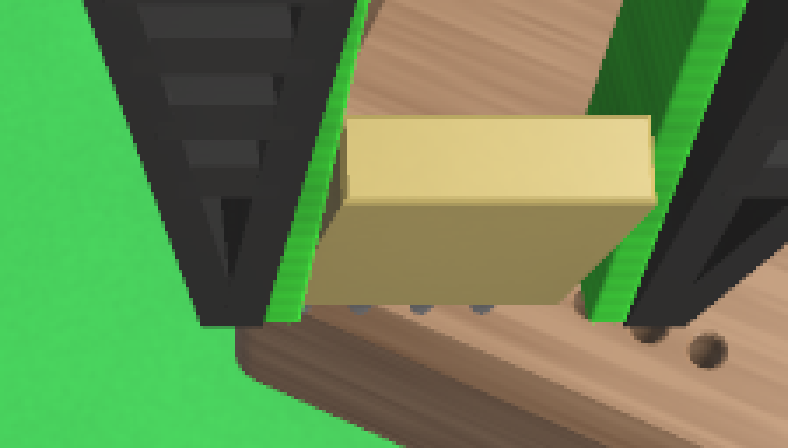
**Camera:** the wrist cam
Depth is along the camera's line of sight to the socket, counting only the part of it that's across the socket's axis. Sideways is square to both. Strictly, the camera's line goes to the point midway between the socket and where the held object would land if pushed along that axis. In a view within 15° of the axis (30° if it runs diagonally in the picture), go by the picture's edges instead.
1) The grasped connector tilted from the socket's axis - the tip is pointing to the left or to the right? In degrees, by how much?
Left, 8°
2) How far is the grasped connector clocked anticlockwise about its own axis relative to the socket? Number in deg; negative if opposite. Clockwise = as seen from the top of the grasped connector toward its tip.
+27
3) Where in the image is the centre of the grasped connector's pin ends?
(390, 302)
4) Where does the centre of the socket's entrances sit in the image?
(619, 313)
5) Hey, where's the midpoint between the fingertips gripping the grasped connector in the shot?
(431, 259)
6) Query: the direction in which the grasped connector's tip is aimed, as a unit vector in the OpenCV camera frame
[0.00, 0.19, 0.98]
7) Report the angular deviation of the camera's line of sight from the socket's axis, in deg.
20°
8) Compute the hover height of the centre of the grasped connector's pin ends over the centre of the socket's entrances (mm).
2 mm
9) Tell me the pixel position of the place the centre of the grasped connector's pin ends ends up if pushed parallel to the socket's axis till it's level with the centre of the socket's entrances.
(387, 314)
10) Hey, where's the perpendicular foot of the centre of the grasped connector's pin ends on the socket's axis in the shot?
(625, 301)
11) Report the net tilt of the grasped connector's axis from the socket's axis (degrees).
8°
